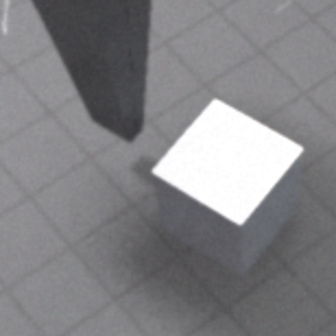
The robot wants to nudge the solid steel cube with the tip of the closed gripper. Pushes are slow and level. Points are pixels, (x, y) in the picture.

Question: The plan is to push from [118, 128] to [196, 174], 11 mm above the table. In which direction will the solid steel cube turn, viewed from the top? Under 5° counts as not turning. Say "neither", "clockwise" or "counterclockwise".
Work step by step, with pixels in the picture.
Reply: In the picture, it goes mostly right.
The center of mass is at [229, 189].
The push's line passes through the center of mass.
Pushing right, through the center of mass, slides it with almost no turn.
Answer: neither
